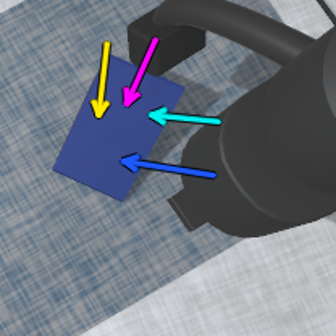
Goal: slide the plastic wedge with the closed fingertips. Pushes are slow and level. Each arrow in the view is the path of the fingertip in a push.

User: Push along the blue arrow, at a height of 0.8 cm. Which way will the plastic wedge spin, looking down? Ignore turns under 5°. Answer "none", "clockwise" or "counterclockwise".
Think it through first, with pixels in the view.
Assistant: The push goes from [213, 175] to [123, 161].
In the view, it goes mostly left.
The center of mass is at [119, 119]. Projected to the push's height, it's at [116, 122].
The push's line passes below the center of mass.
Pushing left, below the center of mass, turns it clockwise.
Answer: clockwise
